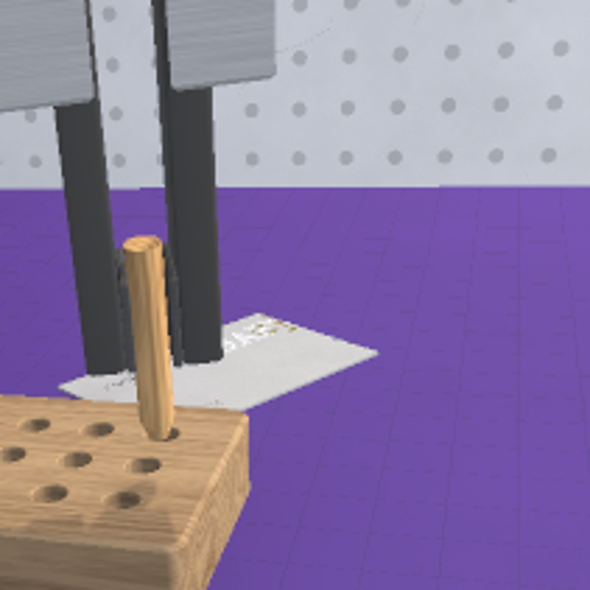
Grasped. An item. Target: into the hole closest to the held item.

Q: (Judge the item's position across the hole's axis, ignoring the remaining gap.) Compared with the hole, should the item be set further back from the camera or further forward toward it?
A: Further back
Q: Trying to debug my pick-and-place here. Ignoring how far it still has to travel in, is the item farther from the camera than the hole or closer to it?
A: Closer
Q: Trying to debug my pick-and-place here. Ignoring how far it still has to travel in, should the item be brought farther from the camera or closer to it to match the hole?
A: Farther
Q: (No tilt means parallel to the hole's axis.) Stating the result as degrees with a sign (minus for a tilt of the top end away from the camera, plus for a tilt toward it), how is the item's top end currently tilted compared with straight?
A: +6°
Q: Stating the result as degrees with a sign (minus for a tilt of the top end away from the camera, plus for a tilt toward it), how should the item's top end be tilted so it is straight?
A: -6°
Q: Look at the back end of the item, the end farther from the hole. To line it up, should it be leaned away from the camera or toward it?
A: Away
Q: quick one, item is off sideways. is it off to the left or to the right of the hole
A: to the right
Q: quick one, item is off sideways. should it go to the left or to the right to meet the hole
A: to the left
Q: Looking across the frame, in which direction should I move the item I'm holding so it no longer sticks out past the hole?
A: To the left.
